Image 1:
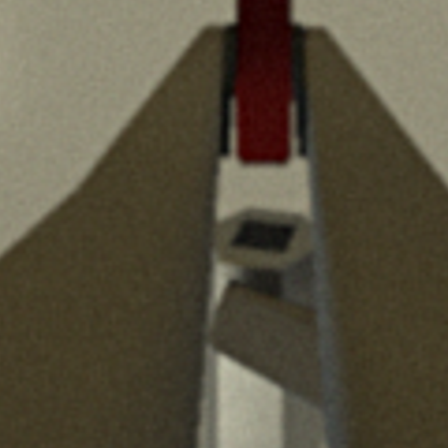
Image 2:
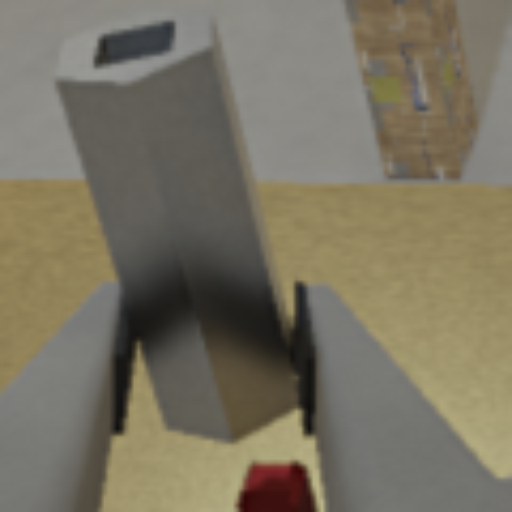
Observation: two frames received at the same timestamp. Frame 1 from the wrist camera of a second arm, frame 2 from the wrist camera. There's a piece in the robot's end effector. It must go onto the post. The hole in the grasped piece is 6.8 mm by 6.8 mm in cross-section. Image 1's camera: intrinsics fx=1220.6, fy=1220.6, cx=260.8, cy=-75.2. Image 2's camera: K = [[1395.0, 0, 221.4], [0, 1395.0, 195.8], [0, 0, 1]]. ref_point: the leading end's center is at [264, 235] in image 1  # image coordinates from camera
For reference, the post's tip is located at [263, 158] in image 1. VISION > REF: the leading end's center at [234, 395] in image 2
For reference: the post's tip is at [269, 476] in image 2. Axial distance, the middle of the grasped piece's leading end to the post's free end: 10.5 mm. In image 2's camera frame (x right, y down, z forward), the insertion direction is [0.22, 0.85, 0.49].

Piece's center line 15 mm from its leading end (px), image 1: [263, 348]
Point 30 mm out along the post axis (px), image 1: [262, 386]
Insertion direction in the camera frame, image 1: [0.00, -0.97, -0.26]
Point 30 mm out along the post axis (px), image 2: [199, 226]
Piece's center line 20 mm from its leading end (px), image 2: [185, 222]
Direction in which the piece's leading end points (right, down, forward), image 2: [0.22, 0.85, 0.49]
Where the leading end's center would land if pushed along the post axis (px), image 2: [257, 477]
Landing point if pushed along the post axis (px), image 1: [264, 153]

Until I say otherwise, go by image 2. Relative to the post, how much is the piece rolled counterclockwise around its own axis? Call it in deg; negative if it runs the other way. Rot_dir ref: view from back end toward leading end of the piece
14

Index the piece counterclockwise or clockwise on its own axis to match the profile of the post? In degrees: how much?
14 degrees clockwise

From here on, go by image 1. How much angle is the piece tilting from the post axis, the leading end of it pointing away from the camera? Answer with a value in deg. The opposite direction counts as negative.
0
